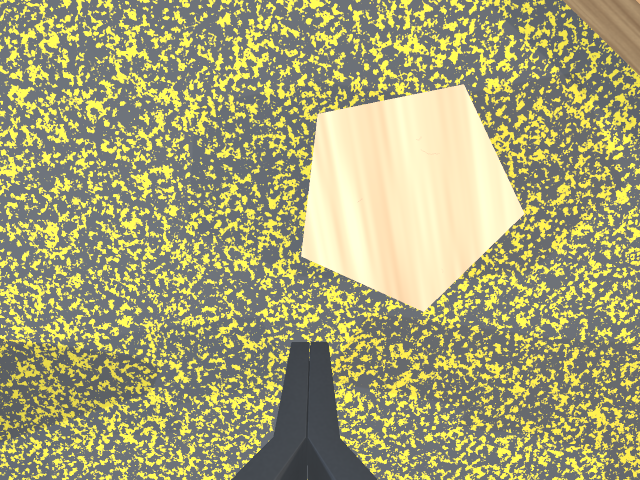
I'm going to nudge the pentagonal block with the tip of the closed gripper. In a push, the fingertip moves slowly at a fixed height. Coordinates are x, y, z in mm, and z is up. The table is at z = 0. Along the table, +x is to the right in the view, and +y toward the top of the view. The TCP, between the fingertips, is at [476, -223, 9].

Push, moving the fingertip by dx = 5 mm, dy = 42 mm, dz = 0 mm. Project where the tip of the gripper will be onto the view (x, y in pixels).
[331, 205]

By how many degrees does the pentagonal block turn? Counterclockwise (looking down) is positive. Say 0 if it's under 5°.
-33

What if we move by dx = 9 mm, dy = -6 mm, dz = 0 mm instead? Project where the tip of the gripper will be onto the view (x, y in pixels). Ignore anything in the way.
[342, 389]
